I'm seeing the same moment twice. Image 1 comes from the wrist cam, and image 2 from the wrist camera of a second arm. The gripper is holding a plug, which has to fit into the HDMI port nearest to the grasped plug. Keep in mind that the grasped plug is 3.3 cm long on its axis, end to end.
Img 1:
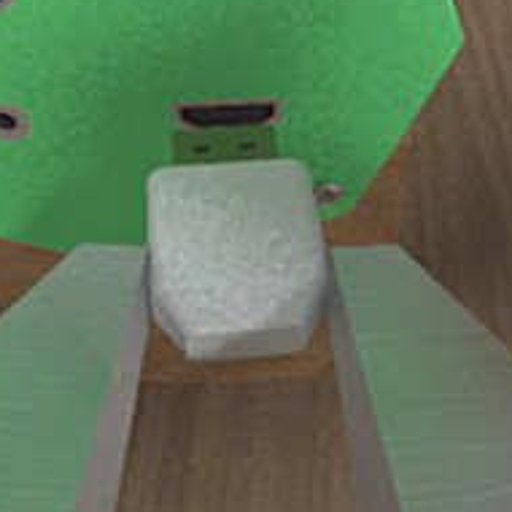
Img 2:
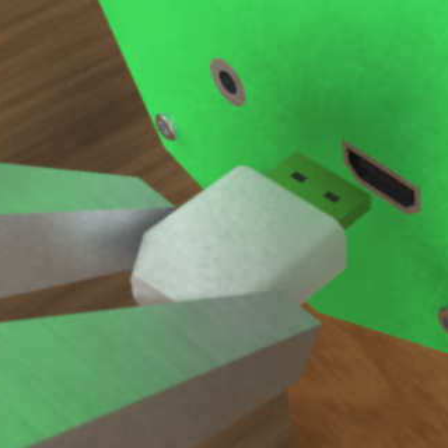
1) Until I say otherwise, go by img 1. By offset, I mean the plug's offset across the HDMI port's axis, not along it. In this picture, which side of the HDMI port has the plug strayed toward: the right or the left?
It has strayed toward the left.
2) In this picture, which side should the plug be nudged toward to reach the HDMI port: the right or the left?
It should be nudged toward the right.
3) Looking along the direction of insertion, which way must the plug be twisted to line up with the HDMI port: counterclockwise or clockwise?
counterclockwise
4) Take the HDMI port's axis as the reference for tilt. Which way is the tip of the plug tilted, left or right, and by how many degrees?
Left, 5.8 degrees
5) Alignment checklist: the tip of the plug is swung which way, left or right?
left
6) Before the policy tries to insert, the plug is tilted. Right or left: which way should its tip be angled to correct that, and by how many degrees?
Right, 5.8 degrees
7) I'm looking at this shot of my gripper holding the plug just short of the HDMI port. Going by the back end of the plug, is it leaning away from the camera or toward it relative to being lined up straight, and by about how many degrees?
Toward the camera, 2.7°
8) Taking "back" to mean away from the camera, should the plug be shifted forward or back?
back
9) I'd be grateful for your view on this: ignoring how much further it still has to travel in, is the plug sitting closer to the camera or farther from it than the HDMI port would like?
closer
